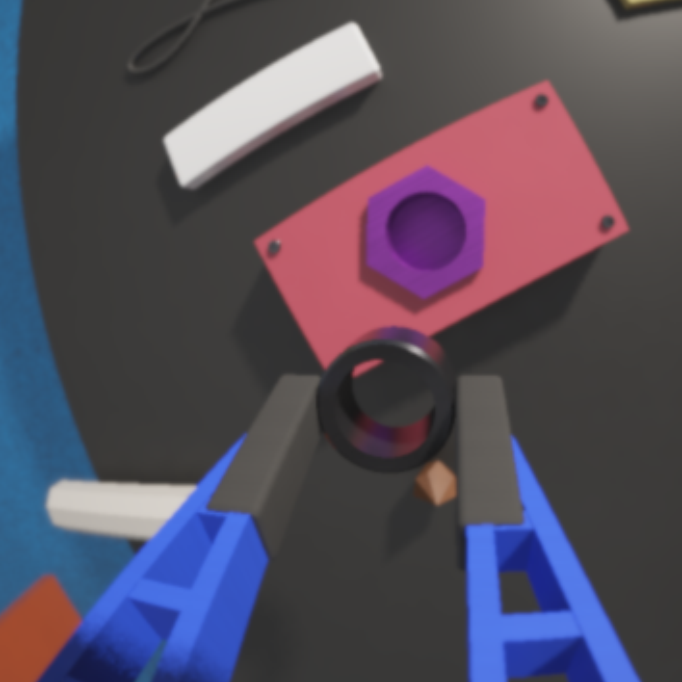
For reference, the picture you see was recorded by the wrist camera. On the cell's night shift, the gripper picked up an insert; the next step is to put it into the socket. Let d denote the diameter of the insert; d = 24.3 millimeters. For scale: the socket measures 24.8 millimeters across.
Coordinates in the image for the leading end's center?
(394, 386)
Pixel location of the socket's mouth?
(425, 231)
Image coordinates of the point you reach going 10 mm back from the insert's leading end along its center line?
(388, 401)
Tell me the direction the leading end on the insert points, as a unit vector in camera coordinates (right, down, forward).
[0.00, -0.21, 0.98]
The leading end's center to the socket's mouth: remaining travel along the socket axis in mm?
Hard to tell from nearly end-on: roughly 45 to 60 mm. A side view would help.
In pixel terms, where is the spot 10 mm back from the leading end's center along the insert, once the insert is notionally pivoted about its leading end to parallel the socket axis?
(388, 401)
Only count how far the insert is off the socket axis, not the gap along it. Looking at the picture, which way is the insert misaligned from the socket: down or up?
Down
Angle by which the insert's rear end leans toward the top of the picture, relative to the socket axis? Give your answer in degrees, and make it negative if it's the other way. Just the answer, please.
0
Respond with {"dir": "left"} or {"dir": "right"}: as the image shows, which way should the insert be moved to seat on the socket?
{"dir": "right"}
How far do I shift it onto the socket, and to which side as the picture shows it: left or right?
3.1 mm to the right
